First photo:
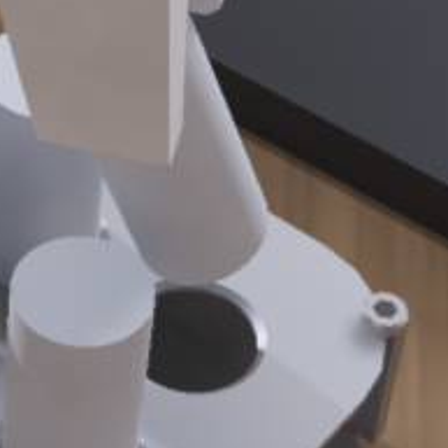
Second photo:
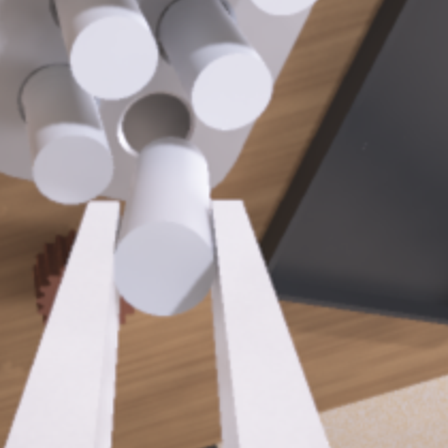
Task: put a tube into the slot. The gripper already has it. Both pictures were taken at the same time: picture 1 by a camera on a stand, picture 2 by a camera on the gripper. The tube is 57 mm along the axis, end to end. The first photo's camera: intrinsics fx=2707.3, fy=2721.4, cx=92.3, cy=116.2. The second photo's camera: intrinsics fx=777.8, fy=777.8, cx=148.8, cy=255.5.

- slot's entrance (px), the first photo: [190, 335]
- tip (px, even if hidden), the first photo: [204, 231]
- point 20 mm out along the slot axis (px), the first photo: [204, 231]
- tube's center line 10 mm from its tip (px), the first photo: [184, 186]
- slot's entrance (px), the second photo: [157, 126]
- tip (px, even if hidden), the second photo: [170, 171]
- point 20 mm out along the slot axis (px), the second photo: [173, 168]
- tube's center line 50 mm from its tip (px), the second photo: [164, 253]
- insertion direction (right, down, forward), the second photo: [-0.19, -0.61, 0.77]
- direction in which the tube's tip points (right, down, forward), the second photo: [0.05, -0.38, 0.92]
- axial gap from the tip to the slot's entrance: 21.0 mm
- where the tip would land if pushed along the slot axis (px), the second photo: [153, 127]
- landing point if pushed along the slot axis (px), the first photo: [189, 340]
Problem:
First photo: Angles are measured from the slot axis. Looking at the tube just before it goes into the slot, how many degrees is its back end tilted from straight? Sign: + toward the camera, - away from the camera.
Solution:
+11°
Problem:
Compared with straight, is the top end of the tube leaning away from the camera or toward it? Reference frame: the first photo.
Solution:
Toward
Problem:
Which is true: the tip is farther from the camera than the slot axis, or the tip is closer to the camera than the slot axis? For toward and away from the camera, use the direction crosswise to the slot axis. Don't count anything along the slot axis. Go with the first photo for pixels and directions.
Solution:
closer
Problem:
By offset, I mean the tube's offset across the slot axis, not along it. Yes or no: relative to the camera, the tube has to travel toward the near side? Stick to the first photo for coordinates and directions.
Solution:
No
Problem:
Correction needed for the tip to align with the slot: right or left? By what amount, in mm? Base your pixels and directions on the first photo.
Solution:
0.0 mm
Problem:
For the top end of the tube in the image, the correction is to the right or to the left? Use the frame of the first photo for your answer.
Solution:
right
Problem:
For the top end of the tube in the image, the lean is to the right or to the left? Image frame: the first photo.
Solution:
left
